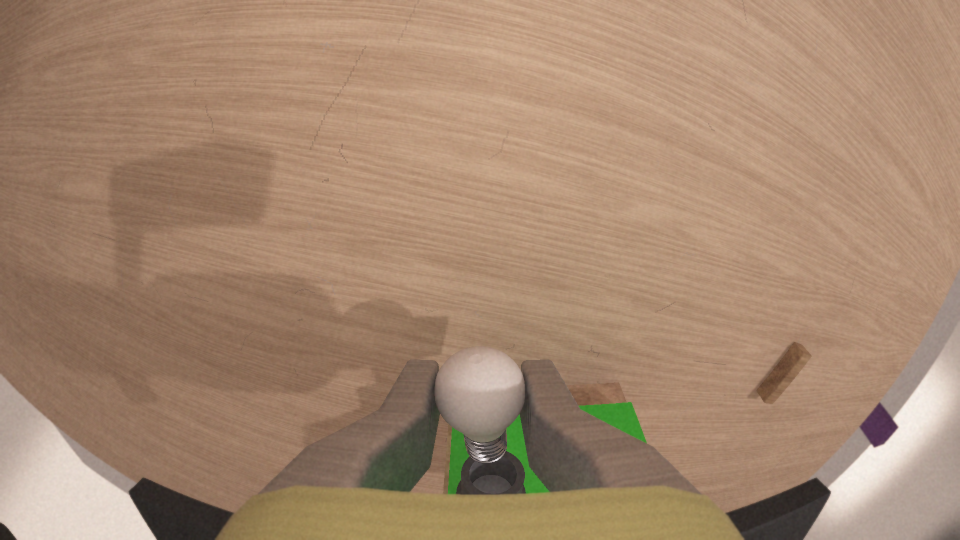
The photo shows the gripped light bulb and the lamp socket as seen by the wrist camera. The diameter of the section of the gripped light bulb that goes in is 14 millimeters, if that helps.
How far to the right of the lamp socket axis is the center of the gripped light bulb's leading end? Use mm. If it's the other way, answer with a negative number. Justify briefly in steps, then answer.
Leading end at [486, 447], lamp socket at [493, 473]
Gap along the axis ≈ 1.8 mm
Pushed straight in, it lands at [486, 450]
Its miss has a component of 8.3 px to the left
Scale that way ≈ 3.02 px/mm
Offset = 8.3 / 3.02 = 2.7 mm
So: -2.7
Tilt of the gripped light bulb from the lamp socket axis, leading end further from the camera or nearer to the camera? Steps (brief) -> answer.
Leading end at [486, 447]
30 mm back along its center line: [479, 390]
If it were straight, that would be at [490, 388]
The difference has a component of 2.9 px nearer to the camera
At about 2.56 px/mm, that's 2.9 / 2.56 = 1.1 mm
Its back end leans asin(1.1 / 30) = 2° that way, so its leading end points further from the camera
So: further
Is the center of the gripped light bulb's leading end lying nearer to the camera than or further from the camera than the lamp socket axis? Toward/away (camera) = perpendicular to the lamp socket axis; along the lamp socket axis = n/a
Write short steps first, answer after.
Leading end at [486, 447], lamp socket at [493, 473]
Gap along the axis ≈ 1.8 mm
Pushed straight in, it lands at [486, 450]
Its miss has a component of 22.9 px further from the camera
Scale that way ≈ 2.45 px/mm
Offset = 22.9 / 2.45 = 9.3 mm
So: further
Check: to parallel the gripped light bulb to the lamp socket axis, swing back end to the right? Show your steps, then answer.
Leading end at [486, 447]
30 mm back along its center line: [479, 390]
If it were straight, that would be at [490, 388]
The difference has a component of 10.1 px to the left
At about 3.57 px/mm, that's 10.1 / 3.57 = 2.8 mm
Its back end leans asin(2.8 / 30) = 5° that way, so its leading end points to the right
So: yes
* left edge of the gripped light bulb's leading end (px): [467, 447]
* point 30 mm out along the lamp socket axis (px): [498, 418]
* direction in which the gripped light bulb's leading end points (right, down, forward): [0.08, 0.86, 0.50]
